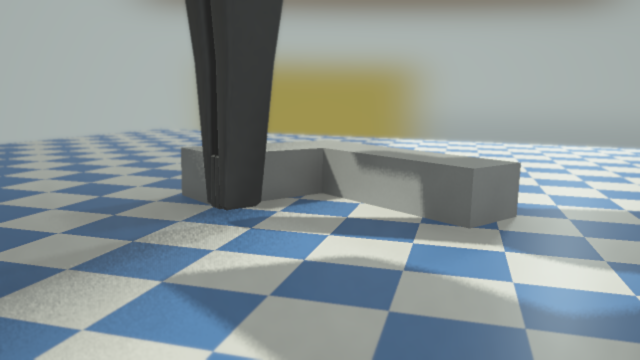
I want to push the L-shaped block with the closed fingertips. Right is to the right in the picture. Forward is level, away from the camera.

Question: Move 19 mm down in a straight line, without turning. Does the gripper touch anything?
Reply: Yes
